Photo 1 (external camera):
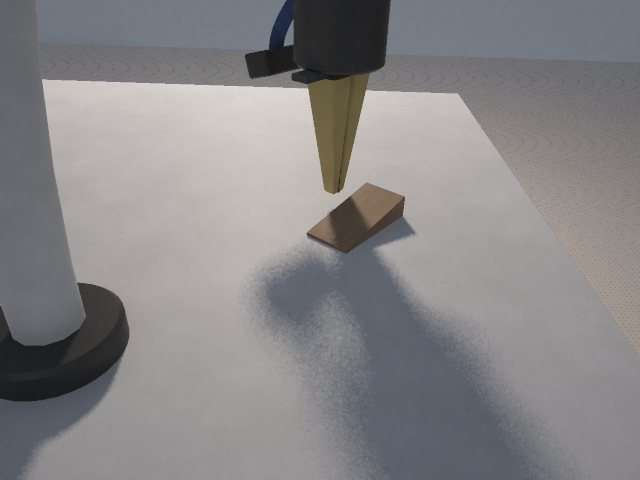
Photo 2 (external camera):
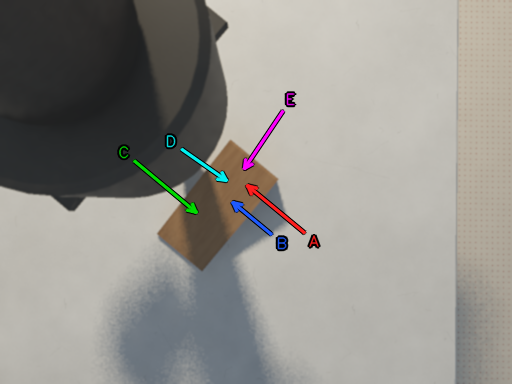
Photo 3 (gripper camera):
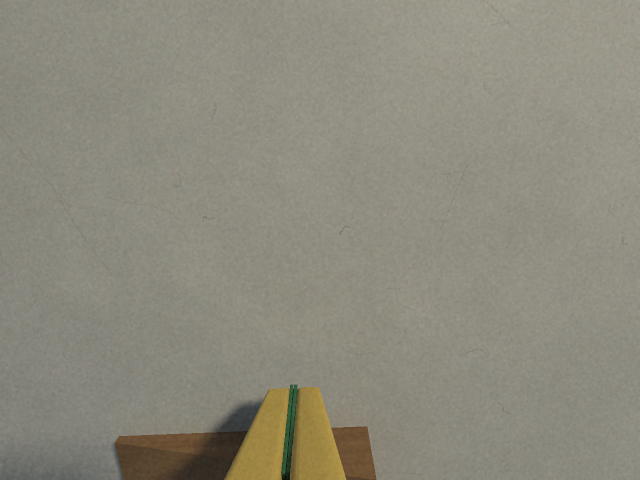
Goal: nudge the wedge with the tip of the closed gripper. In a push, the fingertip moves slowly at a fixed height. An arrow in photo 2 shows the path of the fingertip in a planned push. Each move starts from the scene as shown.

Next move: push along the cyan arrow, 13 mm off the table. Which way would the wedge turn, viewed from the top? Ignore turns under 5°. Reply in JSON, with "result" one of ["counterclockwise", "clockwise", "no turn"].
{"result": "clockwise"}

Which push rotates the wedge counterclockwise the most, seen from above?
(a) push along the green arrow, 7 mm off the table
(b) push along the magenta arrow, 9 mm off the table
(a)
